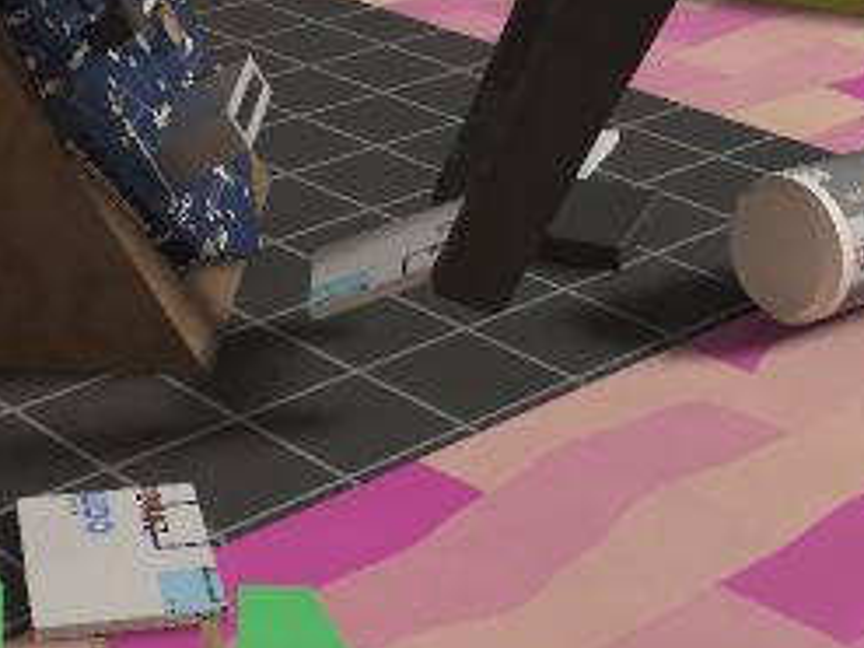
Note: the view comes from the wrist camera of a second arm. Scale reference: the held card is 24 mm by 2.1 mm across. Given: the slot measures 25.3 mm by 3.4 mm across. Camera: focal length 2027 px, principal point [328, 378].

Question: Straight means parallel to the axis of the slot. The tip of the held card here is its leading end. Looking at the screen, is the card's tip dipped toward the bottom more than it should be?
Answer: No
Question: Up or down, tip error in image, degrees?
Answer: Up 7°
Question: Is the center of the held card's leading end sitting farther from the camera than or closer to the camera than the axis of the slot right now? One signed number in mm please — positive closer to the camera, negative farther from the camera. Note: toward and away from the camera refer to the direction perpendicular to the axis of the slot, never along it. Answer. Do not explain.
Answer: 20
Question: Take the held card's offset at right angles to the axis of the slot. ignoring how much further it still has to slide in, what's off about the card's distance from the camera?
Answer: it's too close
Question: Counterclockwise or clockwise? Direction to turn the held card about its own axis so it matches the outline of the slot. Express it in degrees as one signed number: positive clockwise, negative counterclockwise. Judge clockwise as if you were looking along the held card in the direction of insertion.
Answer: 0
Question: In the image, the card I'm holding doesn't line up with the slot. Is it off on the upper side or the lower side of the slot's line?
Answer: lower
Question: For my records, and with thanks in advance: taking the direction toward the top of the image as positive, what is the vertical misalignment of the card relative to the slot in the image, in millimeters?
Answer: -30 mm
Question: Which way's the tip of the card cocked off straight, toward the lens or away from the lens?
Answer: Toward
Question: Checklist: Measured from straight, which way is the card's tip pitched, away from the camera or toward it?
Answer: The tip is pitched 5° toward the camera.
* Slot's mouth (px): [249, 100]
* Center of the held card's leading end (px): [313, 285]
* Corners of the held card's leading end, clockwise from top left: [313, 250], [318, 262], [312, 321], [306, 309]
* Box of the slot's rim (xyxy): [234, 67, 264, 135]
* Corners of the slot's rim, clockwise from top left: [253, 67], [264, 84], [245, 135], [234, 117]
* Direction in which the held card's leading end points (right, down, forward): [-0.93, 0.32, 0.19]
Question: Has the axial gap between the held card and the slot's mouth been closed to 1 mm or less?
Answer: Yes
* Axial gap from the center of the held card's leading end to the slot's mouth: 1 mm
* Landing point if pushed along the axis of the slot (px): [307, 287]
